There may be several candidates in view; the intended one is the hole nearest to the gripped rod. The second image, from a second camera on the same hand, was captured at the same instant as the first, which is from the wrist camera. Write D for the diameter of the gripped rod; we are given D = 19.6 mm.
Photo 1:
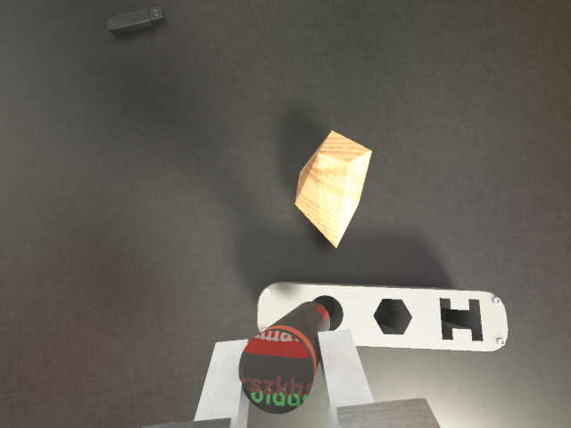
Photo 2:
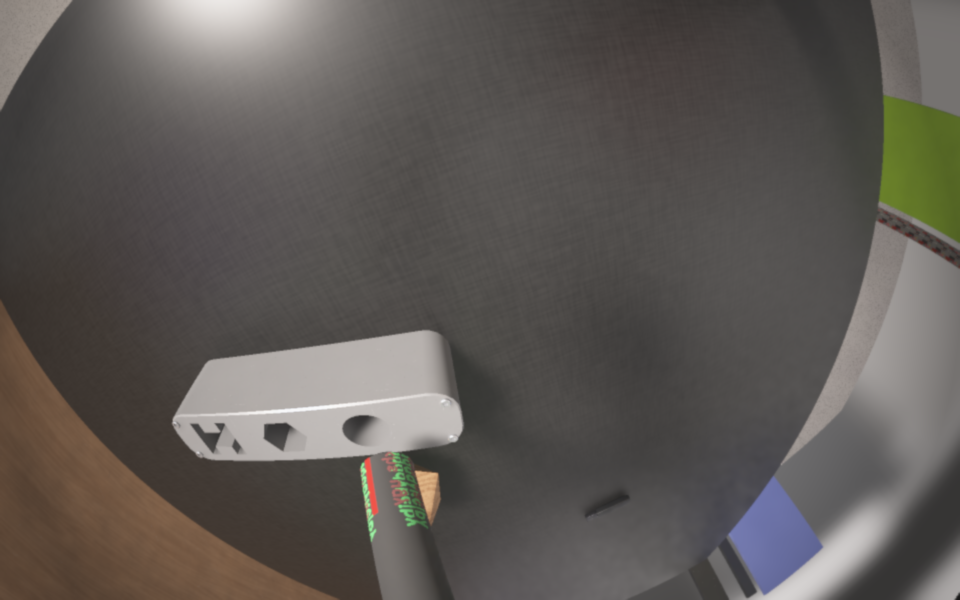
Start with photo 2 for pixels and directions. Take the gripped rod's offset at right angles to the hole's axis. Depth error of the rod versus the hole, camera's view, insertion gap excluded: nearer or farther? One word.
nearer
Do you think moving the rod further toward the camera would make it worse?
Yes
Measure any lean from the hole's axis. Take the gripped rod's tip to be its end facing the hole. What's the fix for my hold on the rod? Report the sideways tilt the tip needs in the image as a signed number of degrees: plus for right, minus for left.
9°
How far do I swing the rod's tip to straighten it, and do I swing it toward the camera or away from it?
4°, toward the camera
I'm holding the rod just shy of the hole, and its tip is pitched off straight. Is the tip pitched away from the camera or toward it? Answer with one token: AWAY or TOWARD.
AWAY
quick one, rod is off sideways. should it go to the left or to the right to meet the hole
to the left
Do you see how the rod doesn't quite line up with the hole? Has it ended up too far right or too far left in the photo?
It's ended up too far right.
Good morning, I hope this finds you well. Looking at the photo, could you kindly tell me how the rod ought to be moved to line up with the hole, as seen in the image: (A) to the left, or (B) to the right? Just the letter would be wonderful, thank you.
A
